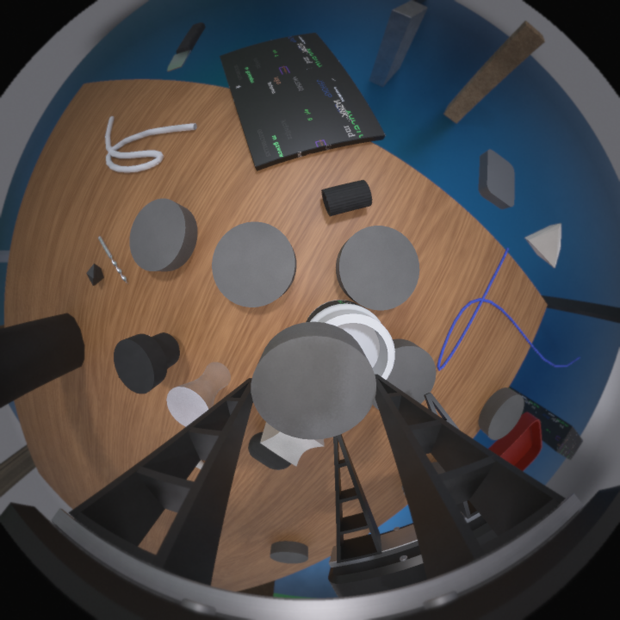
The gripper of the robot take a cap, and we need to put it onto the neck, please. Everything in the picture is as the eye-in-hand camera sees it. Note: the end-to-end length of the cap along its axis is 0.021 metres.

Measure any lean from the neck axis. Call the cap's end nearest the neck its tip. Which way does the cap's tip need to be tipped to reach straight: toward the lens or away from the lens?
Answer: Away from the lens, by 5°.

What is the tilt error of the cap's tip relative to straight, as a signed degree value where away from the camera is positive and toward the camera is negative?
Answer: -5°

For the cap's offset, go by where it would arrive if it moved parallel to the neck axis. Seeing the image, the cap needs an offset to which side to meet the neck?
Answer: The right

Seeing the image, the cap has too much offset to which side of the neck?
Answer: The left
